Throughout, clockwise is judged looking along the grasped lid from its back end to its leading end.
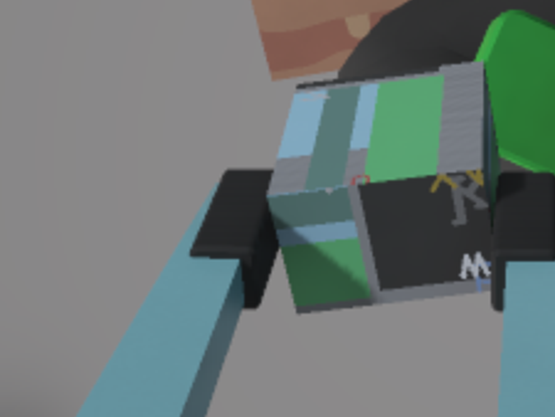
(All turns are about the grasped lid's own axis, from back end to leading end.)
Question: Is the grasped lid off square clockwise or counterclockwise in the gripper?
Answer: Counterclockwise
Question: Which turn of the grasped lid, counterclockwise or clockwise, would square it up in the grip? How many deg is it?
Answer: 8° clockwise
